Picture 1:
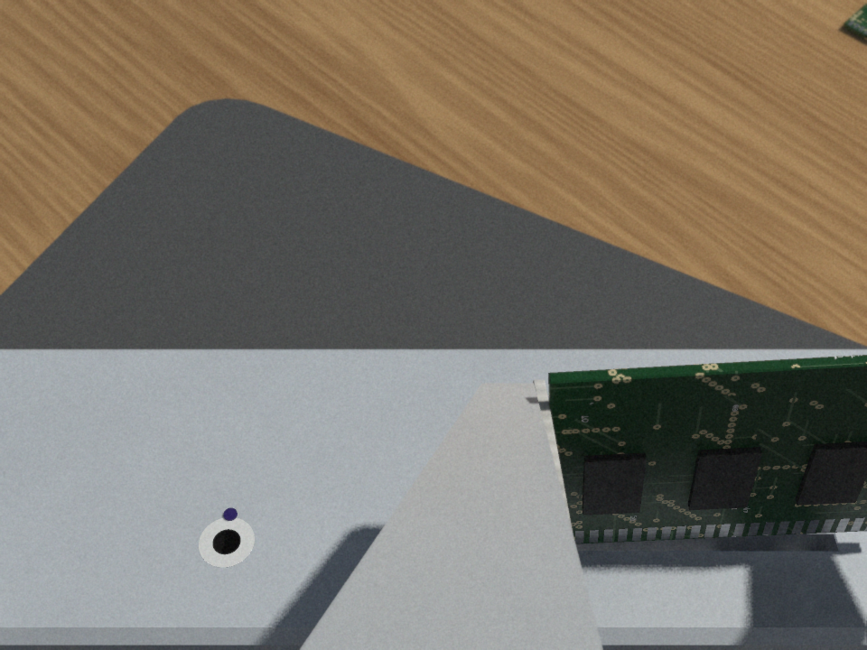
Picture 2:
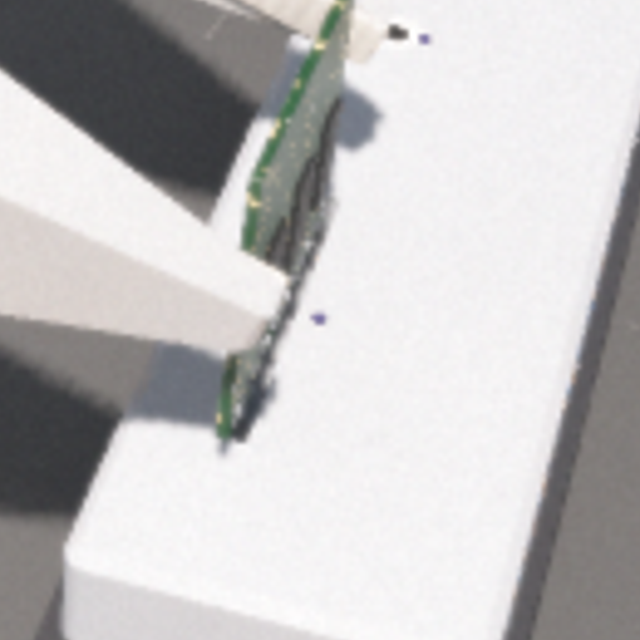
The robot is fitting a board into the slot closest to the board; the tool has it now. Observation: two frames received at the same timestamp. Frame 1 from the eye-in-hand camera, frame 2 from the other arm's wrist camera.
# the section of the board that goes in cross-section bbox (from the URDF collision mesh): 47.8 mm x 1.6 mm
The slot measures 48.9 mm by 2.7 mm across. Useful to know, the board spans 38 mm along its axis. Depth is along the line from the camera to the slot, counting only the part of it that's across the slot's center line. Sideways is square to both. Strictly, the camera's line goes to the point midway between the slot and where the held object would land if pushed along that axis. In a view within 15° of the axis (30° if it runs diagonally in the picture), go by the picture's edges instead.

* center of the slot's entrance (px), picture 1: (666, 541)
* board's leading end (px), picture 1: (720, 533)
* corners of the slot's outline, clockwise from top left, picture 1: (496, 533), (834, 533), (839, 550), (497, 550)
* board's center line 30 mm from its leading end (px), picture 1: (752, 409)
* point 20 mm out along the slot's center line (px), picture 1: (694, 467)
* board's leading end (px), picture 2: (270, 325)
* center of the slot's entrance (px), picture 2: (285, 311)
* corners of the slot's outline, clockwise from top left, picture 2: (321, 193), (341, 198), (246, 443), (224, 437)
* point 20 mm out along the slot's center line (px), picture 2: (299, 193)
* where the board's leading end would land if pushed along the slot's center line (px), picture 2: (268, 345)
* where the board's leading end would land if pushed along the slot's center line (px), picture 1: (715, 545)
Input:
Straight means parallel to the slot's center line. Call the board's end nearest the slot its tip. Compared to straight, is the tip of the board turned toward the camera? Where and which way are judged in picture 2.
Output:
Yes
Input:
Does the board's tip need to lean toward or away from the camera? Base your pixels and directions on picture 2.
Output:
It needs to lean away from the camera.
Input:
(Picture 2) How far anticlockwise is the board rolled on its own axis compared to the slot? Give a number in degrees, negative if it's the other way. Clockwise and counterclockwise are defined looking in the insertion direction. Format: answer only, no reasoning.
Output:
0
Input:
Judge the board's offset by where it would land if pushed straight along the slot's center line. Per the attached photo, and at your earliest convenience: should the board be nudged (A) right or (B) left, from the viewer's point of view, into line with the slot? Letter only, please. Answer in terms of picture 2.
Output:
A
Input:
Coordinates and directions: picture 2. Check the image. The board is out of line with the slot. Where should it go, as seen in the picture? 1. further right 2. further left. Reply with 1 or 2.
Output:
1
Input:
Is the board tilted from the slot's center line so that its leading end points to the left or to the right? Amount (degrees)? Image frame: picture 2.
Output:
left, 1°
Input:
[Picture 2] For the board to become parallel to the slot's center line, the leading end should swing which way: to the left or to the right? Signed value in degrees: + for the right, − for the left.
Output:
1
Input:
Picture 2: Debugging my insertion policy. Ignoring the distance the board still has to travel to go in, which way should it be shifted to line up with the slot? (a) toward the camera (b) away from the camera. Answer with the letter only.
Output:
b
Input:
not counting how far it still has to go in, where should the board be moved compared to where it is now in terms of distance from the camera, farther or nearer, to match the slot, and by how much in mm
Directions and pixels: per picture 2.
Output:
farther, 6.7 mm
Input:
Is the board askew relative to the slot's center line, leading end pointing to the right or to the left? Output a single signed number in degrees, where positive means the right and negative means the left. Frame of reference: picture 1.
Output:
5
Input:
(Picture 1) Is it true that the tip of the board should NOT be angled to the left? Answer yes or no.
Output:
no
